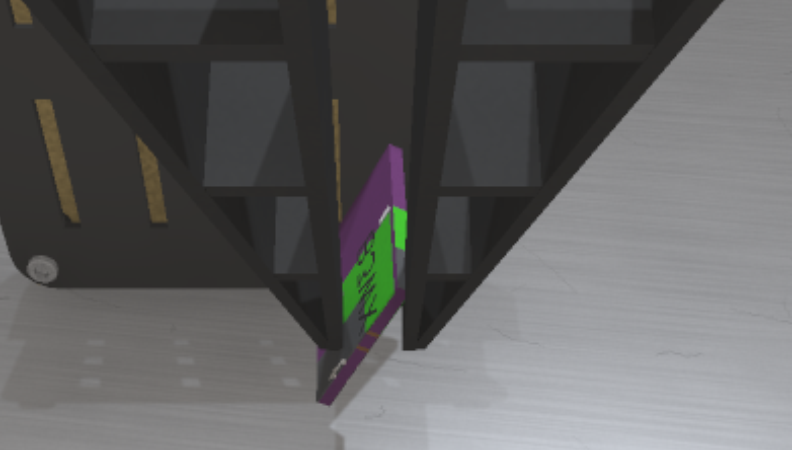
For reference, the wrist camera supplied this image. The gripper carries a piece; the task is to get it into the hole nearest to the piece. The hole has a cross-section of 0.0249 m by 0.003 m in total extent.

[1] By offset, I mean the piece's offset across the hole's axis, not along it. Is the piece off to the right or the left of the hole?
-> It's off to the right.
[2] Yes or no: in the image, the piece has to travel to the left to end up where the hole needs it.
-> Yes
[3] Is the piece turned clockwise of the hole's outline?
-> Yes.
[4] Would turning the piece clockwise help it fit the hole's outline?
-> No.
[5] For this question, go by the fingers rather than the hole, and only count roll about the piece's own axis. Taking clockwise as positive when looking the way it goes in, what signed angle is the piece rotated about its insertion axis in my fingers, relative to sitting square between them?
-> 27.4°
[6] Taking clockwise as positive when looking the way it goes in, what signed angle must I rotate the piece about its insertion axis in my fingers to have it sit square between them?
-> -27.4°
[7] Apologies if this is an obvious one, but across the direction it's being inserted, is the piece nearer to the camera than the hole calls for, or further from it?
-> nearer
